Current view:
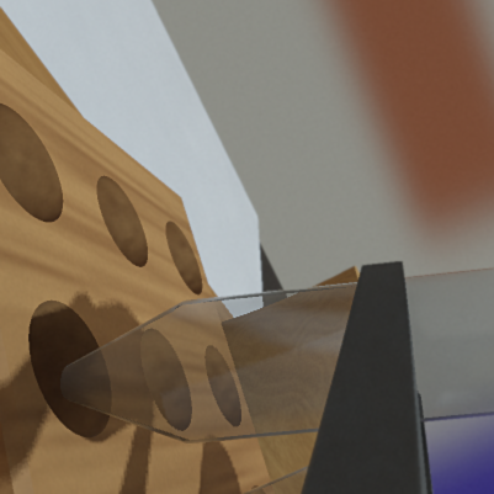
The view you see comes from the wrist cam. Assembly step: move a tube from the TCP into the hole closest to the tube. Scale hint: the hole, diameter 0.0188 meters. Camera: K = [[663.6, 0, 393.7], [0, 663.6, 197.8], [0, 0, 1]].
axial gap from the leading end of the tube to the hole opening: 1 mm
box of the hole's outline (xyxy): [28, 300, 111, 437]
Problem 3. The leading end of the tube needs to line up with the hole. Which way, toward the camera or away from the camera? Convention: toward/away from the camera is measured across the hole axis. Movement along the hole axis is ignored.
away
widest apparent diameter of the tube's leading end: 35 px
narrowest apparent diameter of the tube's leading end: 19 px
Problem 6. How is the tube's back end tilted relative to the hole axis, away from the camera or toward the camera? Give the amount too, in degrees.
5.1 deg toward
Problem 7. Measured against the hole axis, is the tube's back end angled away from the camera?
no
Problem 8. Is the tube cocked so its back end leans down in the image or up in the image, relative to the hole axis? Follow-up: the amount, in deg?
16.1 deg down
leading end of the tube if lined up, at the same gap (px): (79, 364)
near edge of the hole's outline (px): (36, 381)
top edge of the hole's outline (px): (48, 300)
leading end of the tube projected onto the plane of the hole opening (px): (63, 384)
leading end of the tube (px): (69, 382)
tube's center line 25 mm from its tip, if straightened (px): (256, 305)
